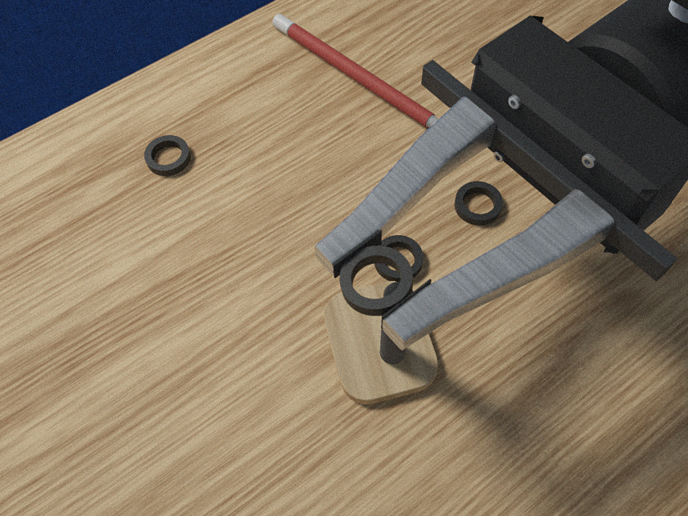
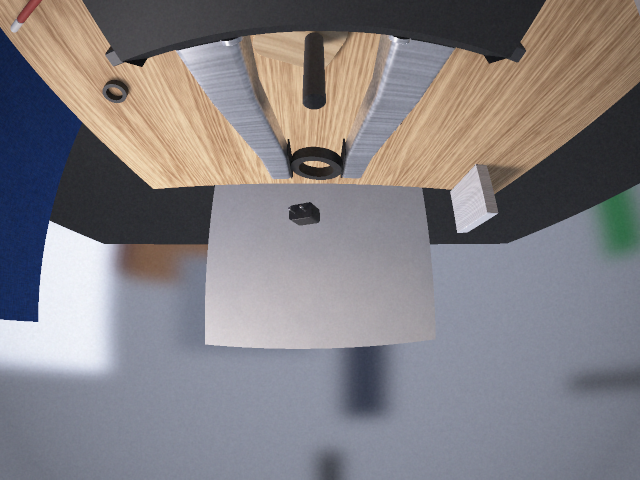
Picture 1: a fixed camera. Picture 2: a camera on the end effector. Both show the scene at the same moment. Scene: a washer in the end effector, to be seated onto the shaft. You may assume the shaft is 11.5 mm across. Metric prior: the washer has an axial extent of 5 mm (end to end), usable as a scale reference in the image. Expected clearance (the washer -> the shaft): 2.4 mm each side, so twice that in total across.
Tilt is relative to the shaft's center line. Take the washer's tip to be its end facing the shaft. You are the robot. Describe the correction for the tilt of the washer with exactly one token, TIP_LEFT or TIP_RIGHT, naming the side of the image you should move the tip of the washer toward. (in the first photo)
TIP_LEFT
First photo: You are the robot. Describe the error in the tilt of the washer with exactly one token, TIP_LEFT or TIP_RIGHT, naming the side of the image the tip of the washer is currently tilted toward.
TIP_RIGHT
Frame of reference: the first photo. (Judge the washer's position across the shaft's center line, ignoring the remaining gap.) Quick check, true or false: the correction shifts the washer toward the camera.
False
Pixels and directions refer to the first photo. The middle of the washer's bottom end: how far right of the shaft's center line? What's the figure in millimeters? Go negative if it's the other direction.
-8
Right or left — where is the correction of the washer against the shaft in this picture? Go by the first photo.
Right
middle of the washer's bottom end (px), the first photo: (377, 284)
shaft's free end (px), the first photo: (398, 294)
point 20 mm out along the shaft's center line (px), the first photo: (401, 268)
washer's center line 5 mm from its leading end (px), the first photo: (375, 276)
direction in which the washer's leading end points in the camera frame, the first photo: [0.13, 0.52, 0.84]
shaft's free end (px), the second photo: (314, 103)
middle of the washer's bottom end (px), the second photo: (317, 159)
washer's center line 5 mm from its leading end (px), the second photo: (316, 168)
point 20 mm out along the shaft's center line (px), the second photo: (314, 134)
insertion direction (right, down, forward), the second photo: [-0.01, -0.97, 0.25]
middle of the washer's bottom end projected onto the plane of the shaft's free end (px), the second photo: (316, 119)
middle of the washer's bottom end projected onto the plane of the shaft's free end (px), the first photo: (375, 315)
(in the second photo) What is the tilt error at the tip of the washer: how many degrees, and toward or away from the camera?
3.0° toward the camera
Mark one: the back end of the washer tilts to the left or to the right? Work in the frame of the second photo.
left
